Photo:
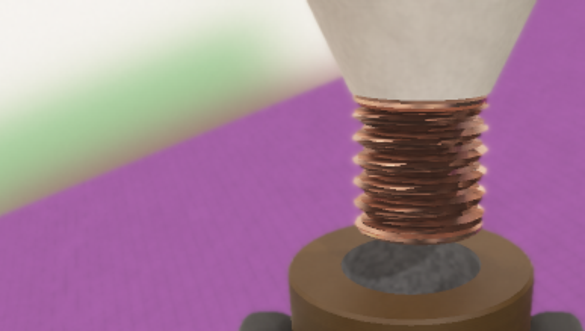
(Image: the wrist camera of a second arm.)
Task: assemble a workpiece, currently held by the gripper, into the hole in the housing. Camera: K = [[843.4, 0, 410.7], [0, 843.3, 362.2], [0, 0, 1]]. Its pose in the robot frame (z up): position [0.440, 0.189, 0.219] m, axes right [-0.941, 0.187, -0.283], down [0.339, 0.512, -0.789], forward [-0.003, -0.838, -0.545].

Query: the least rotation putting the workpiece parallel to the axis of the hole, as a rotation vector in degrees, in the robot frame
[-6, 1, -2]

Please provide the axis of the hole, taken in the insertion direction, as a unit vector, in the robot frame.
[0.29, 0.00, -0.96]

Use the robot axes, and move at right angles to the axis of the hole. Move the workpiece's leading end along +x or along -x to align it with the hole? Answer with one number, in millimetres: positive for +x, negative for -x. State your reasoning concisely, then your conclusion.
Move right ≈ -0.9 mm, along [-0.94, 0.19, -0.28]
Move farther from the camera ≈ 1.3 mm, along [-0.18, -0.98, -0.06]
x: -0.9 × -0.94 + 1.3 × -0.18 = 0.6 mm
Final answer: 0.6

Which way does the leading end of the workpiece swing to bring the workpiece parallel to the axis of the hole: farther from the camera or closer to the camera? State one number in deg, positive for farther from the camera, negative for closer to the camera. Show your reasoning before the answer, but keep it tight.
Leading end at (419, 227)
20 mm back along its center line: (420, 25)
If it were straight, that would be at (420, 28)
The difference has a component of 4.1 px farther from the camera
At about 1.88 px/mm, that's 4.1 / 1.88 = 2.2 mm
Its rear end leans asin(2.2 / 20) = 6° that way, so its leading end points closer to the camera
Final answer: 6

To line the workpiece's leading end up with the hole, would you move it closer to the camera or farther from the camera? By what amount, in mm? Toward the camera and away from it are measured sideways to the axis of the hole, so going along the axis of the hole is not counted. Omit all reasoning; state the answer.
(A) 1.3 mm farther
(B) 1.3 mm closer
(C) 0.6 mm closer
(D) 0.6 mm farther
A

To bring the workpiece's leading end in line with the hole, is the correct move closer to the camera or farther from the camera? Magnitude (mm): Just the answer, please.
1.3 mm farther

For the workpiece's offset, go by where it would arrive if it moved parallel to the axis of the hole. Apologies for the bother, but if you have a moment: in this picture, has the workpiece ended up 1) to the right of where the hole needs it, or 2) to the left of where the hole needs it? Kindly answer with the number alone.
1

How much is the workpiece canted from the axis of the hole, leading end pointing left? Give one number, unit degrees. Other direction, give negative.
0
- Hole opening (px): (411, 263)
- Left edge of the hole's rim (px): (341, 262)
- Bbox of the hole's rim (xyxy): [341, 236, 481, 294]
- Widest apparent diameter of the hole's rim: 140 px
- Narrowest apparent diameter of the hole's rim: 58 px
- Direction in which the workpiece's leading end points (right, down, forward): [0.00, 0.91, 0.42]

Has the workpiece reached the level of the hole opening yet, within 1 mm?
No
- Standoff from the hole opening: 4.7 mm
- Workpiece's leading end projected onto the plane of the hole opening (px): (419, 268)
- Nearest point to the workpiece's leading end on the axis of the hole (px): (411, 223)
